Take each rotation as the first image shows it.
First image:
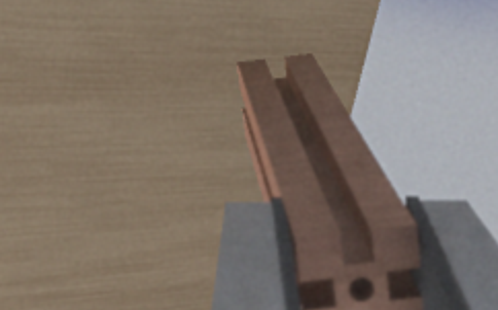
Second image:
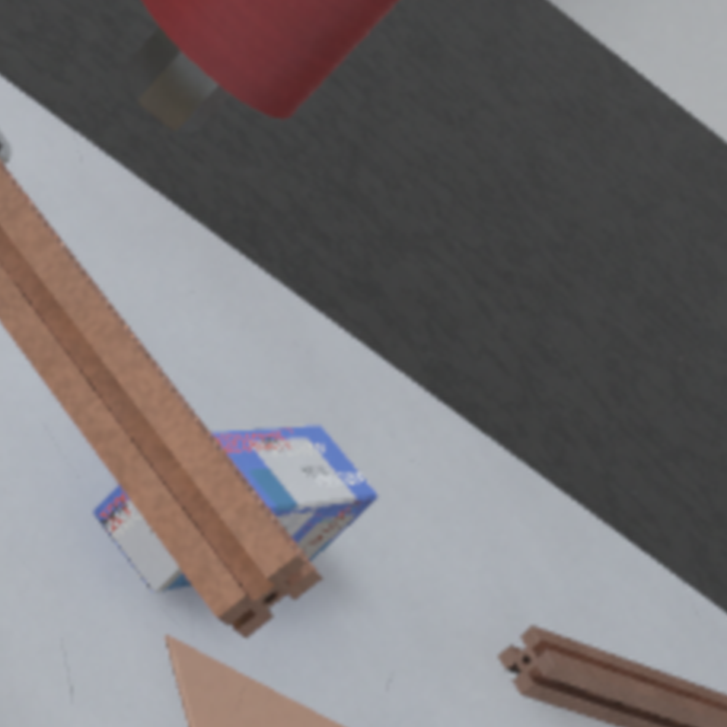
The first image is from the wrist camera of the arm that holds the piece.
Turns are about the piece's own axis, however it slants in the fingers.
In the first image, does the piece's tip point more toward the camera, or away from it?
Away
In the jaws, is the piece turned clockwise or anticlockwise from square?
Anticlockwise
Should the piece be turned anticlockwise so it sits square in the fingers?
No
